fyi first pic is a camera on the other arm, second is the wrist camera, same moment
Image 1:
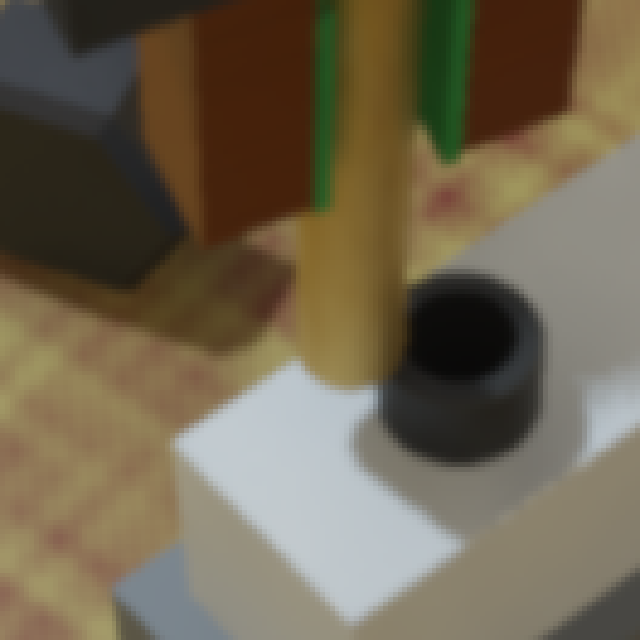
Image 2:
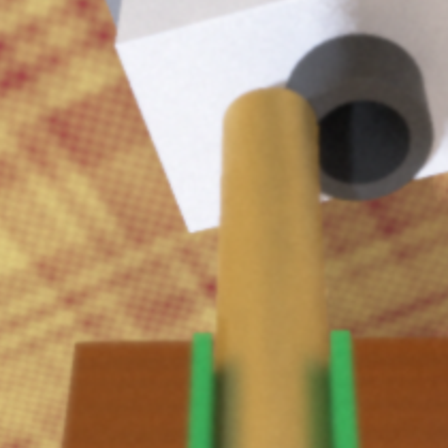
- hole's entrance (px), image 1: [460, 336]
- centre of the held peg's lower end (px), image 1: [349, 344]
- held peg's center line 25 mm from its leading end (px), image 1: [353, 200]
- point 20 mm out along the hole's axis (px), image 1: [462, 203]
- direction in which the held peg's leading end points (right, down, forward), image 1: [-0.03, 0.41, 0.91]
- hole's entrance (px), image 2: [360, 143]
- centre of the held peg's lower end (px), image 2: [268, 125]
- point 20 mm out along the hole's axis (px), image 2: [375, 252]
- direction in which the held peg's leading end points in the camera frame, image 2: [0.01, -0.74, 0.68]
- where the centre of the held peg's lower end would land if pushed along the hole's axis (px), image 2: [268, 121]
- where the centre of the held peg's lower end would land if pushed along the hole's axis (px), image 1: [349, 349]
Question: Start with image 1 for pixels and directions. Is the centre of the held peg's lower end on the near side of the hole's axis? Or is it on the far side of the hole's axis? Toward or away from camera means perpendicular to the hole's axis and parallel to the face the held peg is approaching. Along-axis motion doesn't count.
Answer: near side
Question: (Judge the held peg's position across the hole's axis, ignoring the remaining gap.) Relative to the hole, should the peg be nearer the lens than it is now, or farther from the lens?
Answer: Farther
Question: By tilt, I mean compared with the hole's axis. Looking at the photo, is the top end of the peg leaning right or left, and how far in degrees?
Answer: Right, 2°
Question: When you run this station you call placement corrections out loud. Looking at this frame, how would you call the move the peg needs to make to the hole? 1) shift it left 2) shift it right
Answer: 2
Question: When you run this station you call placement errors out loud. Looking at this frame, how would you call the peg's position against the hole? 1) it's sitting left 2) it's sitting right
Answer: 1
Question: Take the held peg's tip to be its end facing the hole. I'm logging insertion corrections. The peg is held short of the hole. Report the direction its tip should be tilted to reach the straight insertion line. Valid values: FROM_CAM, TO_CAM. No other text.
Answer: TO_CAM
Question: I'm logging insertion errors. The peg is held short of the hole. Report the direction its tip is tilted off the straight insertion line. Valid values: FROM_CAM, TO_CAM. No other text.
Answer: FROM_CAM
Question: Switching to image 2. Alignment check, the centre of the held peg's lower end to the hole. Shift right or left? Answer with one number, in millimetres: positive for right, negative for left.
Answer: +10.0
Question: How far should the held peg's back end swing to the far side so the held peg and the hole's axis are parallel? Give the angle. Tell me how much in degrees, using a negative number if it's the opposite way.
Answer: -6
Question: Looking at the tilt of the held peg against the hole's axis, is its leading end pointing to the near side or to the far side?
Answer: near side
